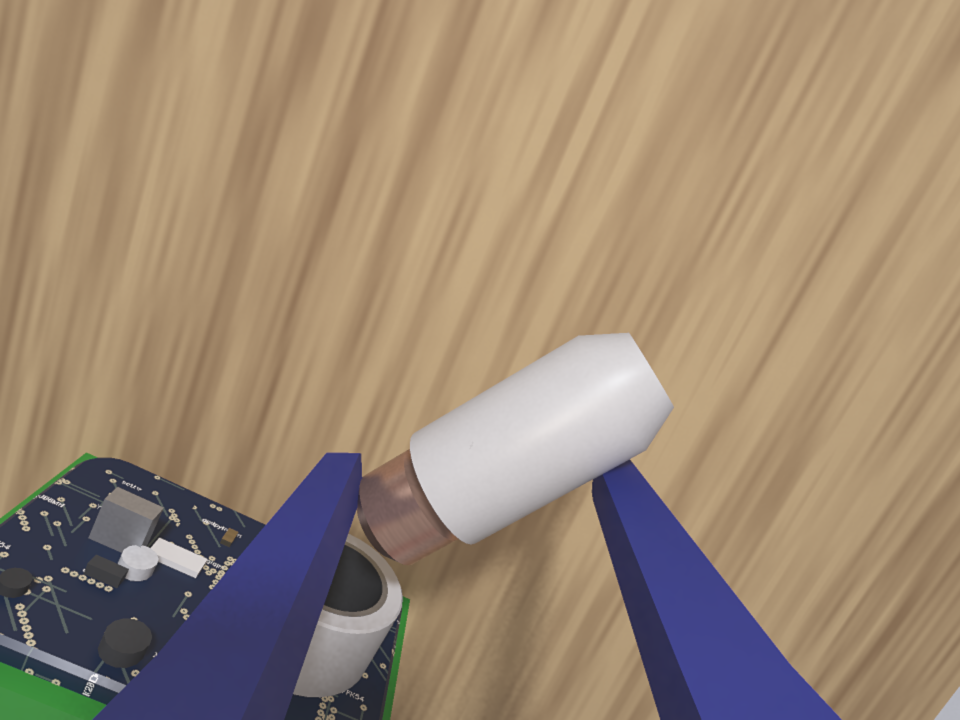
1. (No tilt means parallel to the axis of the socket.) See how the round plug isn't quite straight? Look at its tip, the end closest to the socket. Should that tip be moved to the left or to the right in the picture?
Right
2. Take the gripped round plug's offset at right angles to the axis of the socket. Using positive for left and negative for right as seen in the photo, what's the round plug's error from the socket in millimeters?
-2 mm
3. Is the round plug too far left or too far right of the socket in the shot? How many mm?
Right, 2 mm
